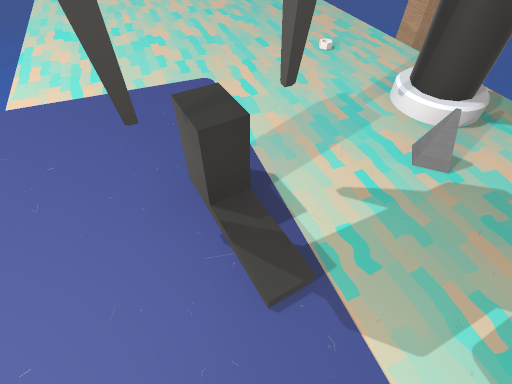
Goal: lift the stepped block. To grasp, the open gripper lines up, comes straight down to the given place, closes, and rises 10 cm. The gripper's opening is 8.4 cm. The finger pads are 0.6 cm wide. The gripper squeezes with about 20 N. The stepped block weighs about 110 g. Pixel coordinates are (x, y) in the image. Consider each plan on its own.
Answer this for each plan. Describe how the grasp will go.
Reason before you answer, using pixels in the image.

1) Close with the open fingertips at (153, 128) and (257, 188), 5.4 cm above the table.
Way in: clear.
The fingers overlap it by 1.9 cm from their tips.
They meet a corner or a slope.
That's too steep for friction to hold.
Answer: It slips out as the fingers close.

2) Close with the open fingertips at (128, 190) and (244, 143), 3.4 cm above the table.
Way in: clear.
The fingers overlap it by 3.8 cm from their tips.
Width at the pads: 3.2 cm
Once gripped, the pads press on it head-on.
Weight: about 110 g
Center of mass: (223, 168), 1.1 cm horizontally from the middle of where it's gripped
The pads can hold that.
Answer: It's held firmly, and lifts cleanly.

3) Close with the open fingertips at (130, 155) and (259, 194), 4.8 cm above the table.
Way in: clear.
Between the pads: nothing. They close 0.6 cm to the side of it.
Answer: The fingers miss it, and close on air.

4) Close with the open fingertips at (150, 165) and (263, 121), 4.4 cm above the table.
Way in: clear.
The fingers overlap it by 2.9 cm from their tips.
Width at the pads: 3.2 cm
Once gripped, the pads press on it head-on.
Weight: about 110 g
Center of mass: (223, 168), 1.3 cm horizontally from the middle of where it's gripped
The pads can hold that.
Answer: It's held firmly, and lifts cleanly.

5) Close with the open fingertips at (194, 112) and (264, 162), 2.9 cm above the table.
Way in: clear.
The fingers overlap it by 4.3 cm from their tips.
They meet a corner or a slope.
That's too steep for friction to hold.
Answer: It slips out as the fingers close.
